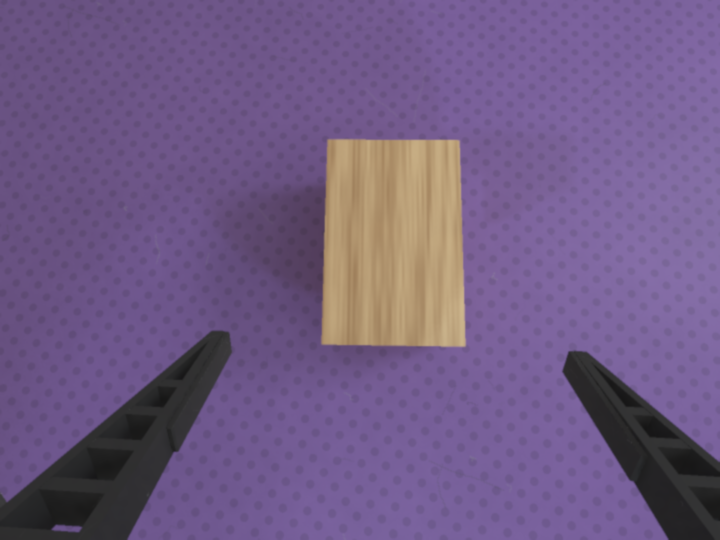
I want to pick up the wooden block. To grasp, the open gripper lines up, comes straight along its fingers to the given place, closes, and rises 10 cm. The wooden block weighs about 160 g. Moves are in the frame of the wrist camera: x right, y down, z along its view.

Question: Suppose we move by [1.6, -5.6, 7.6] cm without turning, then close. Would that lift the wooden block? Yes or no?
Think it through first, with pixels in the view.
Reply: Open fingertips: [309, 207] and [520, 217]
Their height above the table: 1.7 cm
Way in: clear.
The fingers overlap it by 4.2 cm from their tips.
Width at the pads: 5.9 cm
Once gripped, the pads press on it head-on.
Weight: about 160 g
Center of mass: [389, 250]
The pads can hold that.
Answer: Yes

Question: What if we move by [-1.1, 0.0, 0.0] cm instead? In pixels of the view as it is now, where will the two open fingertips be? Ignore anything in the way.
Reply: [199, 341] and [532, 360]

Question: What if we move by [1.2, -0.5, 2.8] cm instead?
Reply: [284, 315] and [558, 331]

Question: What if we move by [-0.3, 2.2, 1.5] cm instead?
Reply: [236, 394] and [535, 412]

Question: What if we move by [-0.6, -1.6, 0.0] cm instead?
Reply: [214, 292] and [547, 310]

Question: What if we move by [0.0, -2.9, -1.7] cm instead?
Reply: [211, 250] and [596, 269]

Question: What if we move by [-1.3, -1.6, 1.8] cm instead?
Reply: [211, 291] and [504, 307]

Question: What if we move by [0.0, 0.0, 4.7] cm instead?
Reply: [264, 323] and [510, 337]

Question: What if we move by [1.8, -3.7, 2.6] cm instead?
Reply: [297, 236] and [576, 250]
